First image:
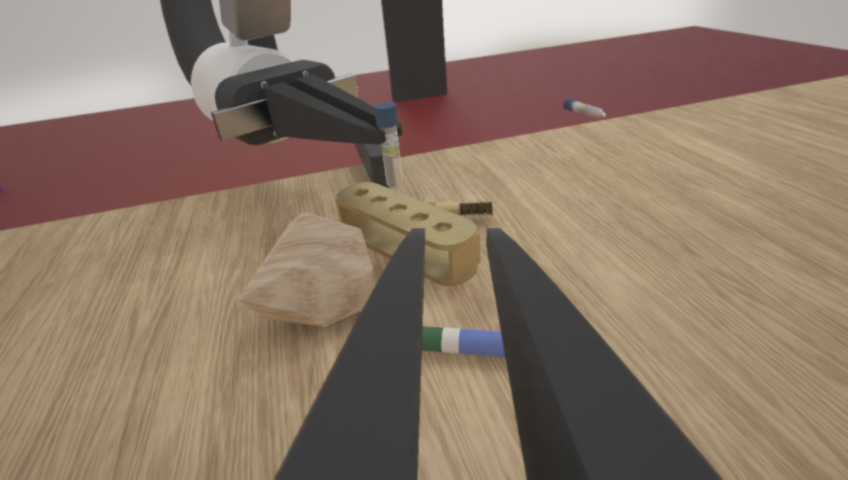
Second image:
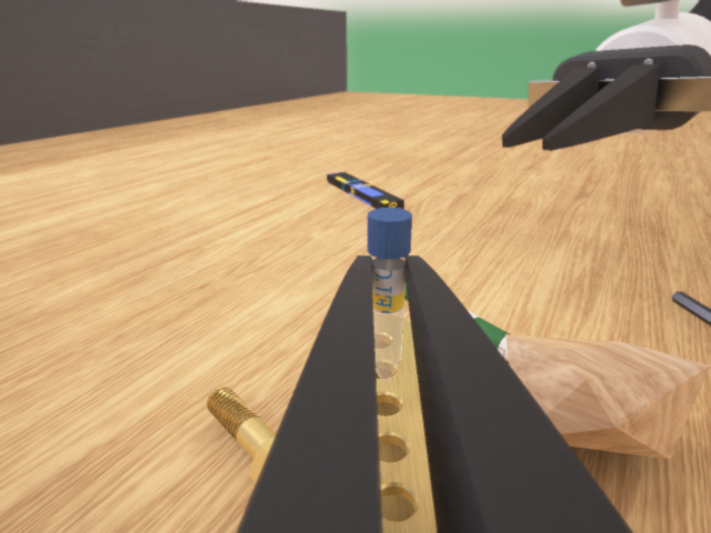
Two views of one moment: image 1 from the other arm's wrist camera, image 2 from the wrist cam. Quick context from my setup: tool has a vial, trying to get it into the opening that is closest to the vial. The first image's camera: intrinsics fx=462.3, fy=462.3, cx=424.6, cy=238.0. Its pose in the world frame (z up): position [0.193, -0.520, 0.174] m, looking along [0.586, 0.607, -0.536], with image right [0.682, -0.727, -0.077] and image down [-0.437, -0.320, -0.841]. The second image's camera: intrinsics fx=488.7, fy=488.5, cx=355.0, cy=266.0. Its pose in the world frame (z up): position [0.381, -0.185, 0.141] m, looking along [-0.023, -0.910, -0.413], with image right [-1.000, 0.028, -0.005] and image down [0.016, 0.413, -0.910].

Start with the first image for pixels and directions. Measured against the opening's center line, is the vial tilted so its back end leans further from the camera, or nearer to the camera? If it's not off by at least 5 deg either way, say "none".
none
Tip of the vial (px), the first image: (396, 194)
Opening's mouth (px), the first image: (398, 207)
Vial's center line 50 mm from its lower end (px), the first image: (386, 118)
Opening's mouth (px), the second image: (384, 403)
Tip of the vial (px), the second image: (385, 380)
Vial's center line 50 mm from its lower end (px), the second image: (389, 239)
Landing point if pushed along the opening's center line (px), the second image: (384, 403)
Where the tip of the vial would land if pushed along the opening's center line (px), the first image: (398, 207)
